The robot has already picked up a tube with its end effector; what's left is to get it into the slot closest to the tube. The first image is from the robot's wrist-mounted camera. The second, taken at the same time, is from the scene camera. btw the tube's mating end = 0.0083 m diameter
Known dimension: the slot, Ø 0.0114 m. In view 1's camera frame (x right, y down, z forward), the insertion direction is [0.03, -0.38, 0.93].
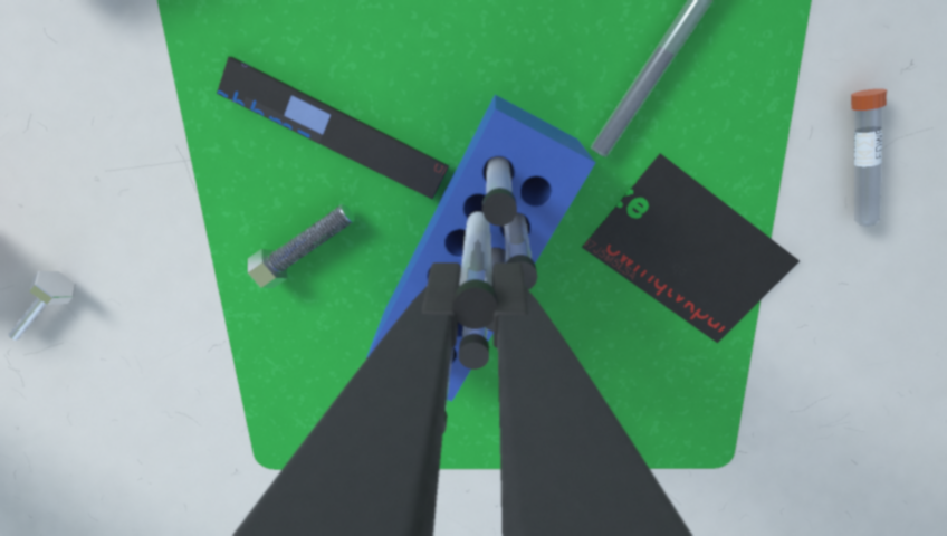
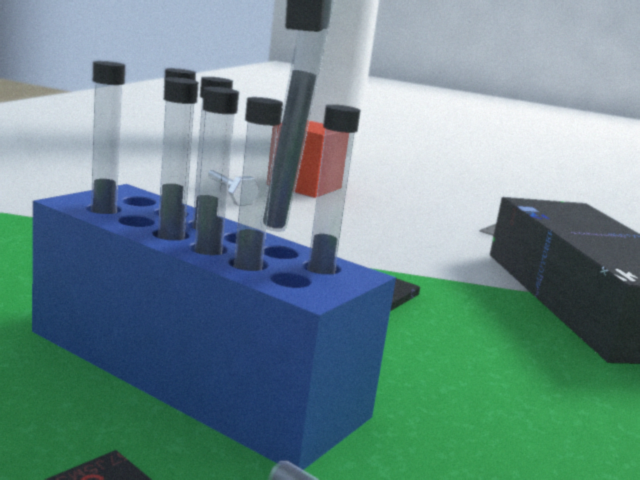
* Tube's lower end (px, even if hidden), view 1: (478, 222)
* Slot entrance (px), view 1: (478, 208)
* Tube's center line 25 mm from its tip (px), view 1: (477, 240)
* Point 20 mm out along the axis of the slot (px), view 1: (477, 225)
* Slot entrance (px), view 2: (280, 252)
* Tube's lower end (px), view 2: (273, 227)
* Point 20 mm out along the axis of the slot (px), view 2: (287, 189)
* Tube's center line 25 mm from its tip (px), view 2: (289, 148)
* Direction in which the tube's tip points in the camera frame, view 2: [-0.21, 0.92, 0.34]
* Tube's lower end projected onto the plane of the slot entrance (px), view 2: (270, 250)
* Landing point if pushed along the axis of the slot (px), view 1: (479, 216)
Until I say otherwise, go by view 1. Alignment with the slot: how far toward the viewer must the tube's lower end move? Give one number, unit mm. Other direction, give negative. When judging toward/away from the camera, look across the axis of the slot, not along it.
3
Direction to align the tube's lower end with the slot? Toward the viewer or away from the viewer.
Toward
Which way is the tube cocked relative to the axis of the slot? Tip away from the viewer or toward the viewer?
Away
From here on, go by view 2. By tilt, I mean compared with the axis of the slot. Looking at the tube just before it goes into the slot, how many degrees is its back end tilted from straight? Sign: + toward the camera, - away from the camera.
+2°
